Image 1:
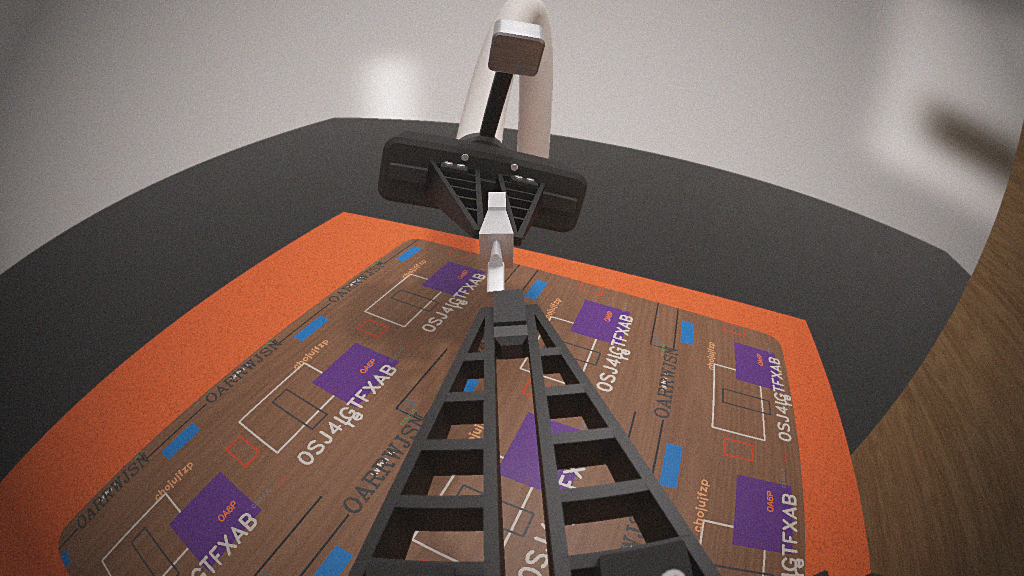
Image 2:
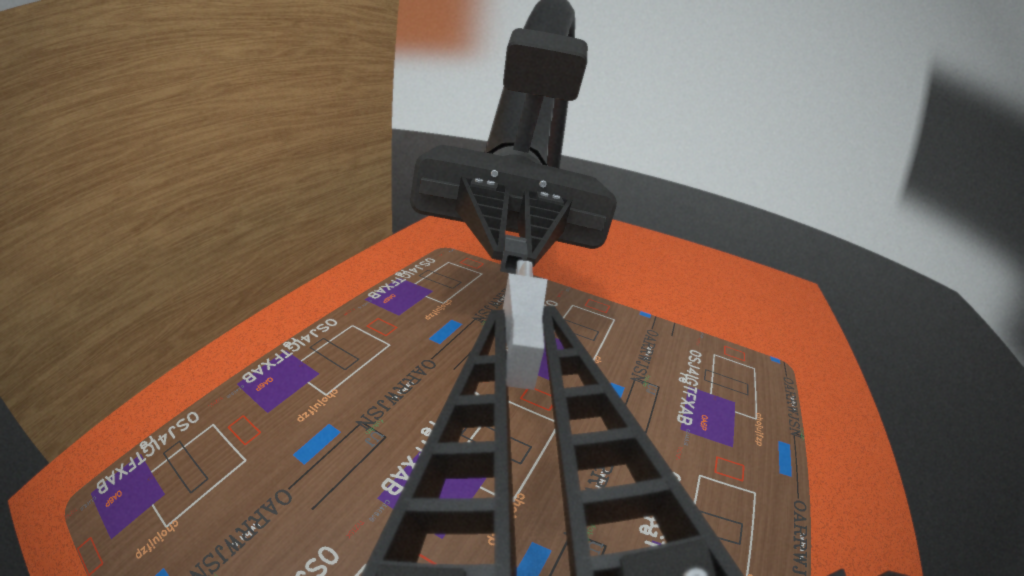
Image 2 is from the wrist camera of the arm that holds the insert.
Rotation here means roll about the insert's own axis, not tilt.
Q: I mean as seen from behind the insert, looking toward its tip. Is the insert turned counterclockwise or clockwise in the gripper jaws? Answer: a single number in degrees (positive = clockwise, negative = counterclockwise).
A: 14

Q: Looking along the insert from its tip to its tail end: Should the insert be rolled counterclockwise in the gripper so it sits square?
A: No

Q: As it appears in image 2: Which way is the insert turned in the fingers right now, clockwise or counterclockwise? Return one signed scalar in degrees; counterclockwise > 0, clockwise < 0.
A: -14
